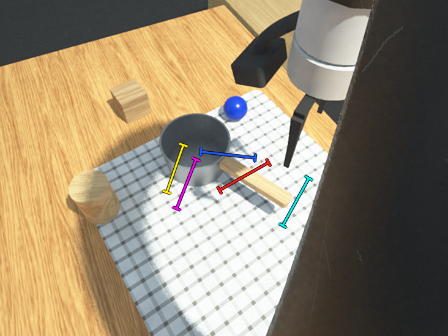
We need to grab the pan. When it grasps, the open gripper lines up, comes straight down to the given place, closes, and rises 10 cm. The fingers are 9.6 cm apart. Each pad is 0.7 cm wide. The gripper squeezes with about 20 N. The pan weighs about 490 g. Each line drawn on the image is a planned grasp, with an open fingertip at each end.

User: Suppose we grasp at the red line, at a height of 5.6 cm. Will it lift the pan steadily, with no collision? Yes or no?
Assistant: No
